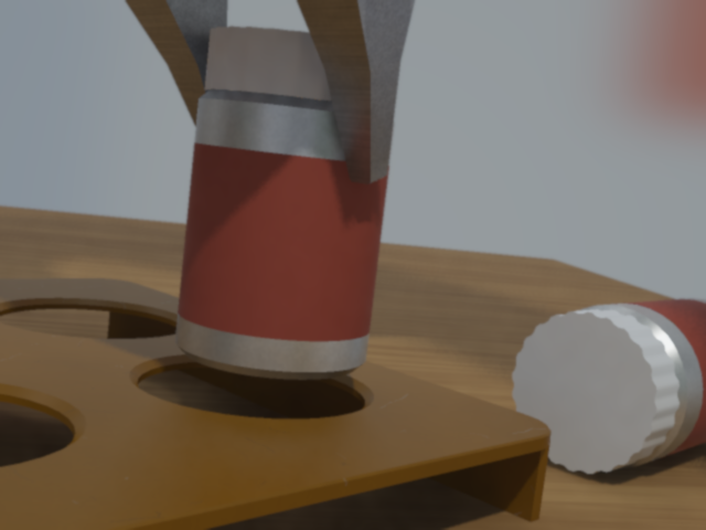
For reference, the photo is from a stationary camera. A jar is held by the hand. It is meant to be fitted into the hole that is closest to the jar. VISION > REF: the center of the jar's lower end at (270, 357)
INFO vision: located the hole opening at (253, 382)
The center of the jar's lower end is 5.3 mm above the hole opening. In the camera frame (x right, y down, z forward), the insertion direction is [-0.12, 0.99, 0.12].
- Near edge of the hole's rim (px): (249, 414)
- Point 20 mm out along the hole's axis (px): (263, 289)
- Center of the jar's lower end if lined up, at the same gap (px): (256, 358)
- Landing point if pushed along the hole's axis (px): (267, 381)
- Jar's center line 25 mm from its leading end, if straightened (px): (283, 241)
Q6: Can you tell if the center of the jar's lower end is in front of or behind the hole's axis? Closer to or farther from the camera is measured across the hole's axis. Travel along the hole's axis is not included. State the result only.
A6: Behind
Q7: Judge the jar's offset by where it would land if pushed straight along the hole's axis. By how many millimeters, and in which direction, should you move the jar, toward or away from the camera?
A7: 2.2 mm toward the camera
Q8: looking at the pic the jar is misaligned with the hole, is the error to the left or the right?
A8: to the right
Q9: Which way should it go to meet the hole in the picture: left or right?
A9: Left
